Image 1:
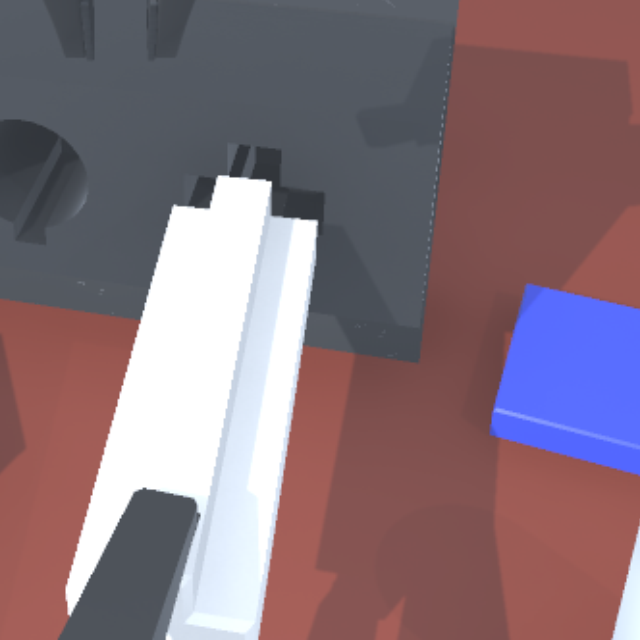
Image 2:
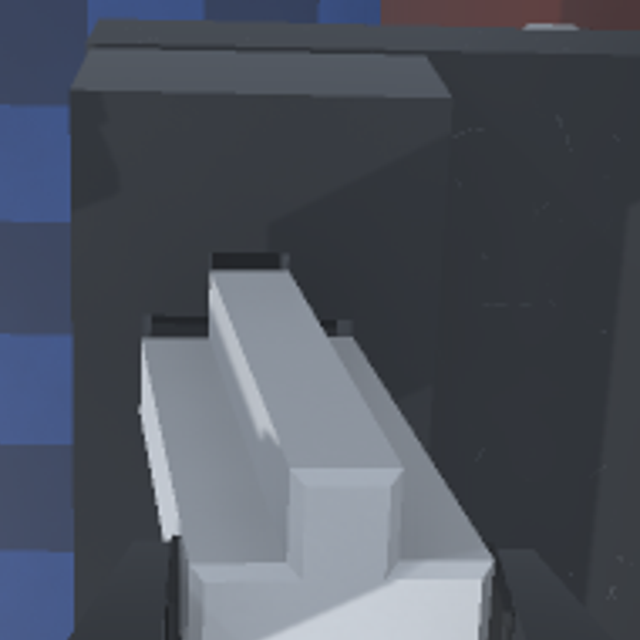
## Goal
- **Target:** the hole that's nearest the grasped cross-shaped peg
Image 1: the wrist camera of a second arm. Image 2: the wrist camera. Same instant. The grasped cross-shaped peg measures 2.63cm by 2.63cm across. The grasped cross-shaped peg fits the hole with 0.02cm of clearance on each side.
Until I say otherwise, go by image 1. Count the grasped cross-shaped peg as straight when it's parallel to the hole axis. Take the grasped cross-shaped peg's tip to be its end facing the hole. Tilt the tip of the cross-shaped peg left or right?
Right

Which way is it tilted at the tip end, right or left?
left

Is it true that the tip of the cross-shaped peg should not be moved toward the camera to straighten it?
Yes

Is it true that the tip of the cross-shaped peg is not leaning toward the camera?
No

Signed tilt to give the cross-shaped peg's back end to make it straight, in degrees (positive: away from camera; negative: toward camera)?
-5°
